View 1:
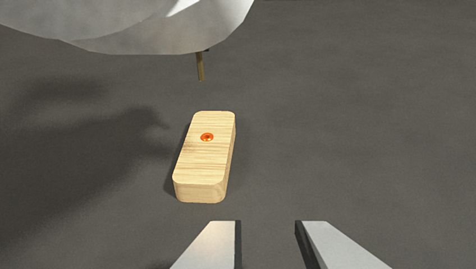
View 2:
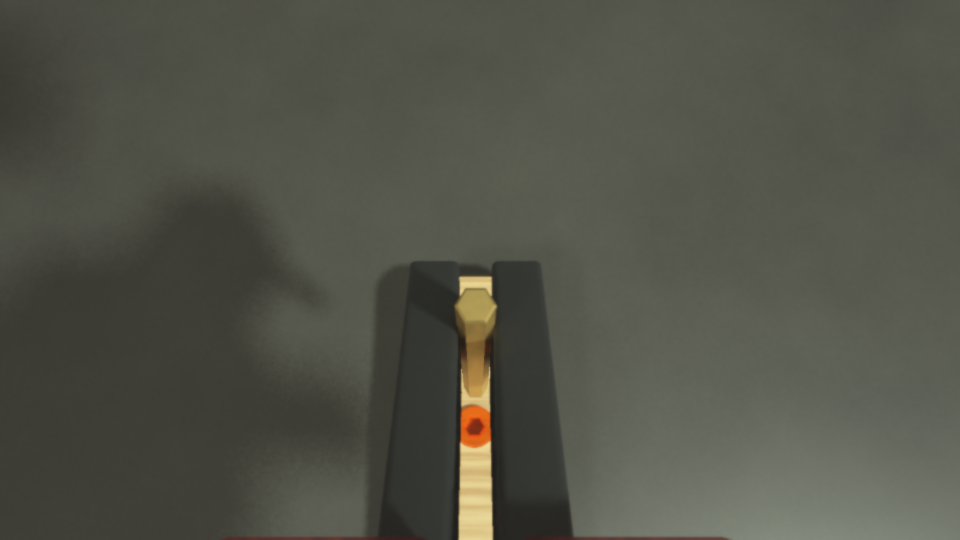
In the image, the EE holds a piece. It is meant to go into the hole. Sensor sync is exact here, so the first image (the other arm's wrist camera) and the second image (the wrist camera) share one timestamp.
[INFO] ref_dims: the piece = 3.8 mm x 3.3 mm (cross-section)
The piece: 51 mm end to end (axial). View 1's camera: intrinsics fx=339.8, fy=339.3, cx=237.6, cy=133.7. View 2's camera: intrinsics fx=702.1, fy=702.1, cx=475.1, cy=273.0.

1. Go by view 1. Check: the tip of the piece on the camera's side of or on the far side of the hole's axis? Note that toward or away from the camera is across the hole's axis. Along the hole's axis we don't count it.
Far side
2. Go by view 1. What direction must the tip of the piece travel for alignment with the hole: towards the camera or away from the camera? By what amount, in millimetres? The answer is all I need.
2.4 mm towards
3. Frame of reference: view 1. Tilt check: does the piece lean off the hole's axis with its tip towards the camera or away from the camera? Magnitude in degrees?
0°
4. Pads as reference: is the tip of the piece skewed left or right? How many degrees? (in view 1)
0°
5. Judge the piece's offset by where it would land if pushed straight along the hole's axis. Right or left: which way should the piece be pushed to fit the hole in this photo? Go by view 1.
It should be pushed to the left.
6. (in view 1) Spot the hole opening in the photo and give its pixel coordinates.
(206, 136)
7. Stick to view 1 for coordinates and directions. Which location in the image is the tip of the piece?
(201, 80)
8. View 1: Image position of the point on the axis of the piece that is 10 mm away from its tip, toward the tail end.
(199, 65)
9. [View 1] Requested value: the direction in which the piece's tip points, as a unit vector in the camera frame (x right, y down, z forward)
[0.04, 0.80, 0.59]
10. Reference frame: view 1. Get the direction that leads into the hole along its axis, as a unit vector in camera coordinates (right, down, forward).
[0.04, 0.80, 0.59]
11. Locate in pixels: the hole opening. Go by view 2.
(474, 426)
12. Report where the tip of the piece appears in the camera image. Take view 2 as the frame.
(475, 387)
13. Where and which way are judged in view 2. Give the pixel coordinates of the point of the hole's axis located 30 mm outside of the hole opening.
(474, 410)
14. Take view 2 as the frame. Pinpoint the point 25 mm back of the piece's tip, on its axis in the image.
(475, 358)
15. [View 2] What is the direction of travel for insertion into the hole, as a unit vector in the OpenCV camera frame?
[0.00, 0.30, 0.95]
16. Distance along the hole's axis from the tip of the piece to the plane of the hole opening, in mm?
40.7 mm
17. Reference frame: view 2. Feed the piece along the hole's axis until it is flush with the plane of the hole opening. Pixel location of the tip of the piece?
(475, 414)
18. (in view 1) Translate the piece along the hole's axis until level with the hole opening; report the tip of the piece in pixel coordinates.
(207, 133)
